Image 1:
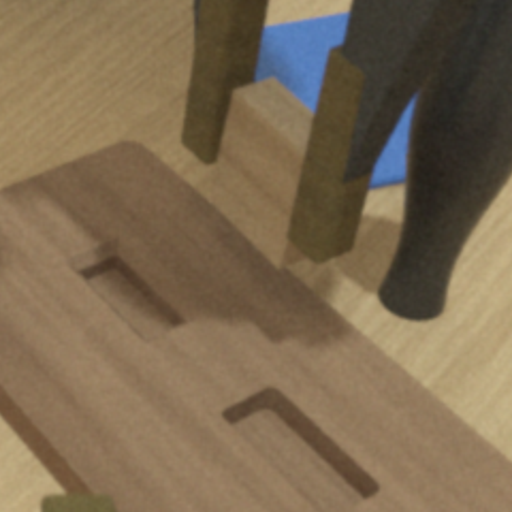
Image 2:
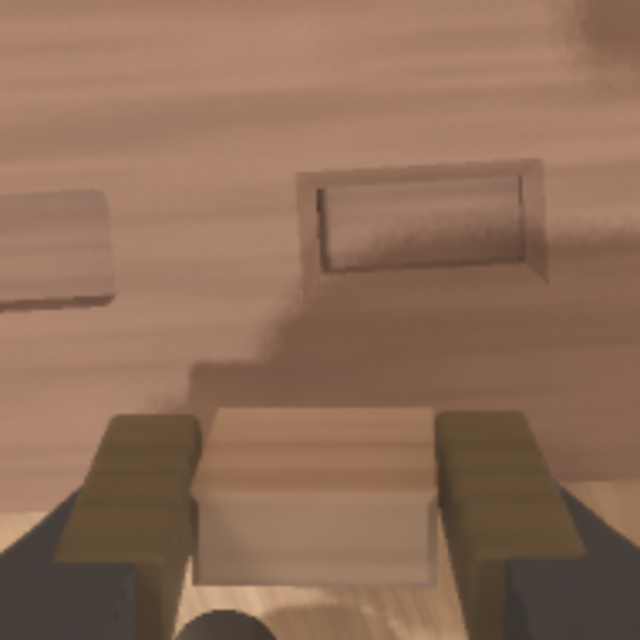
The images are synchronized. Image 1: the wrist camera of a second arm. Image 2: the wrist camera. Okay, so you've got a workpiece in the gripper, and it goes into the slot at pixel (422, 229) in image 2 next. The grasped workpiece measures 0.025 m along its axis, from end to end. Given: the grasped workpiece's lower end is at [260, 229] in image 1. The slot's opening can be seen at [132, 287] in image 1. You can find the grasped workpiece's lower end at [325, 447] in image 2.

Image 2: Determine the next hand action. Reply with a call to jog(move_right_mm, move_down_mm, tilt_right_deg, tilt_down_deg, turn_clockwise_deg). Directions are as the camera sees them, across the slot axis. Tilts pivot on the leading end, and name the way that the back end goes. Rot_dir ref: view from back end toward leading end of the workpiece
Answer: jog(9.6, -18.7, 2, -1, -3)
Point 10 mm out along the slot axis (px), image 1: [137, 246]
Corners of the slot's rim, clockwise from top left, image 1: [78, 263], [117, 246], [188, 313], [147, 332]
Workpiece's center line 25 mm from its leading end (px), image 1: [292, 114]
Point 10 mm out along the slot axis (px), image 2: [427, 247]
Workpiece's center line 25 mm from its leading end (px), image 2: [312, 542]
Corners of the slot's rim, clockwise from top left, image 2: [315, 191], [524, 178], [527, 267], [321, 279]
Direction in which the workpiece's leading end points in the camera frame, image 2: [0.06, -0.19, 0.98]
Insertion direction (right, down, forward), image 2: [0.02, -0.17, 0.98]
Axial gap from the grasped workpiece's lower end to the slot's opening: 13.8 mm
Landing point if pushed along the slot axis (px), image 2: [326, 407]
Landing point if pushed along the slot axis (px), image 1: [247, 287]
